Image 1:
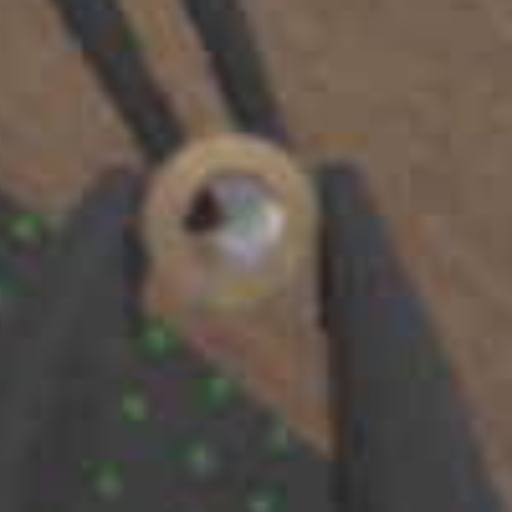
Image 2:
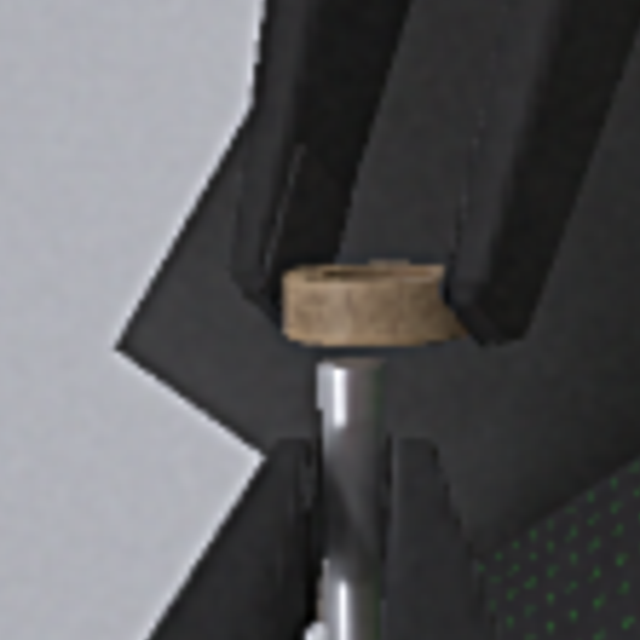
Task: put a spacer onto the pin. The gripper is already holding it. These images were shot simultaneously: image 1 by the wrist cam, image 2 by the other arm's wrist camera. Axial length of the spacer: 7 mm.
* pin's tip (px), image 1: (235, 177)
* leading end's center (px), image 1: (233, 225)
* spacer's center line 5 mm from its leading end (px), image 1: (231, 221)
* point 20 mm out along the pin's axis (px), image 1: (227, 154)
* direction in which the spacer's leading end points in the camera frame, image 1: [0.00, 0.23, 0.97]
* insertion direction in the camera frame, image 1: [0.00, 0.23, 0.97]
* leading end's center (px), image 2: (379, 332)
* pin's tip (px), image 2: (352, 363)
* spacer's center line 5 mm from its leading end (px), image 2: (378, 291)
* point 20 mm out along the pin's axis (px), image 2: (349, 190)
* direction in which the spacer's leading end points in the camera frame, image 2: [0.01, 0.99, 0.13]
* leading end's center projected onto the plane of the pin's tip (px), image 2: (379, 354)
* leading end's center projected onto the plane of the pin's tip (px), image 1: (234, 227)
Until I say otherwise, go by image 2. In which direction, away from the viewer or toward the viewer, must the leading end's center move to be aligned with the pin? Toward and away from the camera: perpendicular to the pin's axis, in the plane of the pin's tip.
toward
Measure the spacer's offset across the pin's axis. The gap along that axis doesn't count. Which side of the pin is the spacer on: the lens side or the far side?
the far side
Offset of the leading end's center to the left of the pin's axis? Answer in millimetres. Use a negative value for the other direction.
-3.2
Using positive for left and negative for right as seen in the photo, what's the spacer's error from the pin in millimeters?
-3.2 mm
